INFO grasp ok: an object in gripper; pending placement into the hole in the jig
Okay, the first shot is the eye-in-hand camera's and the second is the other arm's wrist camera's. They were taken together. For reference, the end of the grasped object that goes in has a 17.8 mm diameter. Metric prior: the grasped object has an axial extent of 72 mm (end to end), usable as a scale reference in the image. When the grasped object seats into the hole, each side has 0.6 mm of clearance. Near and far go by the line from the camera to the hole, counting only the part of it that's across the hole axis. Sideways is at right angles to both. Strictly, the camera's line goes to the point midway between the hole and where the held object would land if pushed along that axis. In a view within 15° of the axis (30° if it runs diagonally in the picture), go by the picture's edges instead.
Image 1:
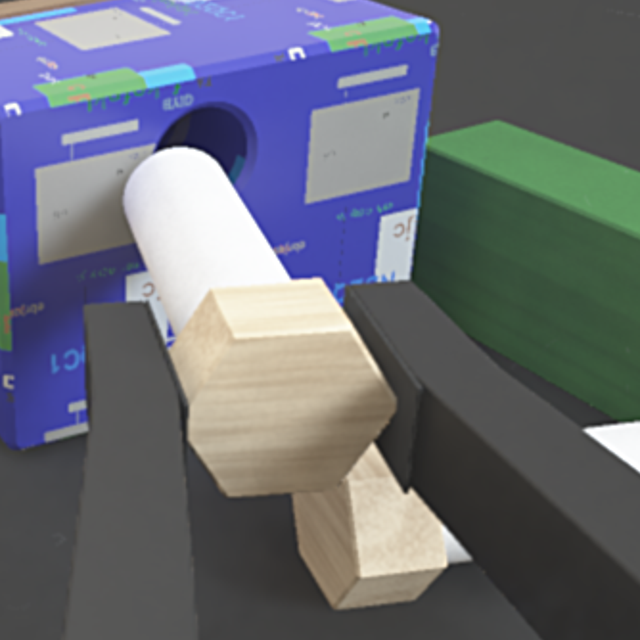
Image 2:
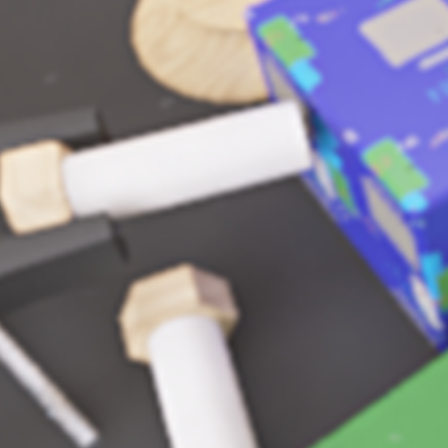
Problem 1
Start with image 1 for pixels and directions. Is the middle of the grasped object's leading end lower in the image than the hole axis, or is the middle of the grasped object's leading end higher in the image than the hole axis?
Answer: lower
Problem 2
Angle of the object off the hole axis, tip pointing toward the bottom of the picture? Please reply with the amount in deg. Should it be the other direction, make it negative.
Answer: -11
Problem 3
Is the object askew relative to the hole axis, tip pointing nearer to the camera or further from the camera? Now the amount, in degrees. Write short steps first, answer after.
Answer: Tip at (175, 196)
50 mm back along its center line: (244, 333)
If it were straight, that would be at (352, 318)
The difference has a component of 64.8 px nearer to the camera
At about 5.33 px/mm, that's 64.8 / 5.33 = 12.2 mm
Its rear end leans asin(12.2 / 50) = 14° that way, so its tip points further from the camera
Final answer: 14° further
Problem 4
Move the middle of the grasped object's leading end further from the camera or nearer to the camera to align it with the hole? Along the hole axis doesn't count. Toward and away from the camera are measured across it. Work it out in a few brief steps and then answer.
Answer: Image 1: tip at (175, 196), hole at (203, 161)
Image 2: tip at (303, 134), hole at (323, 135)
Let g be the gap along the axis, d the offset away from image 1's camera, and s the offset downward in image 1
s ≈ 7.8 mm
In image 1 it looks -0.8 mm out along the axis: 0.6 g + 0.8 d - 0.02 s = -0.8
In image 2 it looks 4.4 mm out along the axis: 0.98 g + 0.2 s = 4.4
Solving: g = 2.9 mm, d = -3.0 mm
Final answer: further
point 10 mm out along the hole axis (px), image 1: (234, 179)
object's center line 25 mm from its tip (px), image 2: (207, 158)
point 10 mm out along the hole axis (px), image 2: (289, 153)
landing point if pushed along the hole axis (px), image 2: (312, 129)
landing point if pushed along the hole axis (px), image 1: (166, 191)
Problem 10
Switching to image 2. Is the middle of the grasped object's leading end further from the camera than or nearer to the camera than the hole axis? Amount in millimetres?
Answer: 7.8 mm further
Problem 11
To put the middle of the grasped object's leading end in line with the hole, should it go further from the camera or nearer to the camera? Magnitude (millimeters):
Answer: 7.8 mm nearer
